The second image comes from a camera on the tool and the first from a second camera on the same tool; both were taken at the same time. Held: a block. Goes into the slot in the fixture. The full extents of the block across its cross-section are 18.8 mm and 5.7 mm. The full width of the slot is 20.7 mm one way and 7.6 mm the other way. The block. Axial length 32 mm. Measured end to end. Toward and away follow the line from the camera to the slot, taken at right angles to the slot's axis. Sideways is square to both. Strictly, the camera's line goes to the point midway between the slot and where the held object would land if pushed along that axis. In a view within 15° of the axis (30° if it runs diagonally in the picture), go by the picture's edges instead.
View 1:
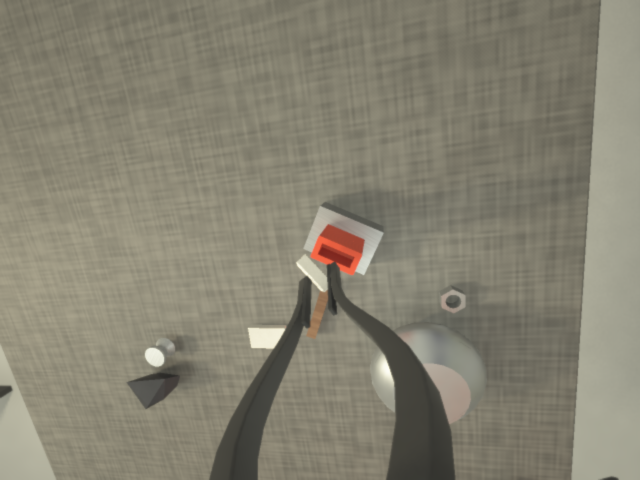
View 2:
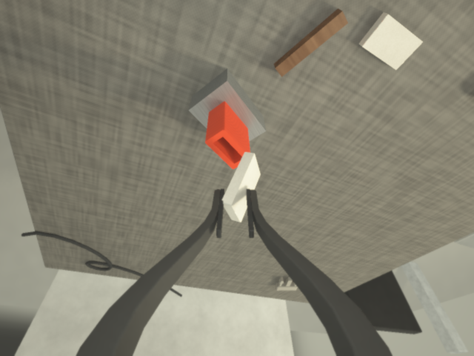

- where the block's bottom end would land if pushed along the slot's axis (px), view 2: (251, 149)
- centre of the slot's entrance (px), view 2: (228, 151)

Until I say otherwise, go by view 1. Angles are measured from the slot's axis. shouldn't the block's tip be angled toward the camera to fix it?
yes
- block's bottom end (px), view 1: (313, 274)
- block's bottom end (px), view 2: (253, 163)
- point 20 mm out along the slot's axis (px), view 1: (330, 267)
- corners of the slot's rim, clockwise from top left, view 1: (322, 243), (354, 257), (349, 268), (317, 254)
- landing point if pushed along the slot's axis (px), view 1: (317, 267)

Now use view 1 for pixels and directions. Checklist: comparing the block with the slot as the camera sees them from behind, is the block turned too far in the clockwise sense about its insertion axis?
Yes

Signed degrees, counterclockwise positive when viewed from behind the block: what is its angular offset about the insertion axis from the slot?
-24
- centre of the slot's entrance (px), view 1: (335, 255)
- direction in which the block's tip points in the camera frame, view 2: [0.37, -0.79, 0.48]
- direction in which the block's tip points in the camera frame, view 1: [-0.05, 0.15, 0.99]

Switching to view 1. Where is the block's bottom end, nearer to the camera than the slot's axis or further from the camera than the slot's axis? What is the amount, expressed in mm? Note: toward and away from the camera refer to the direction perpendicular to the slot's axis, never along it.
further, 11.9 mm

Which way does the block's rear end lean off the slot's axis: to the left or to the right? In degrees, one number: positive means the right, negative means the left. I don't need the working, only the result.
2
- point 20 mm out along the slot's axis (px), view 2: (228, 174)
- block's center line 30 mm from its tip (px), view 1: (314, 272)

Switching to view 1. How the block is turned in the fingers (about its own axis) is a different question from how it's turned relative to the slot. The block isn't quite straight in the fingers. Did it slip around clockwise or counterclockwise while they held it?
It slipped around counterclockwise, 16 degrees.

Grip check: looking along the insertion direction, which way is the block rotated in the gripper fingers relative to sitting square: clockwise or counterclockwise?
Counterclockwise
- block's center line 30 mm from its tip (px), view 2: (233, 209)
